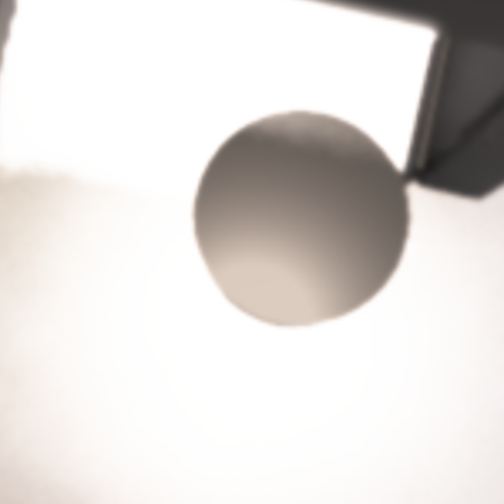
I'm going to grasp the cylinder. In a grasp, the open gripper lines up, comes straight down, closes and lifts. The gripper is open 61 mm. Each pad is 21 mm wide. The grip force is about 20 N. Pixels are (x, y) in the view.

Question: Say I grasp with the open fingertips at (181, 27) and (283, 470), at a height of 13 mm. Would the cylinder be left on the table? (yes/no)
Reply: no
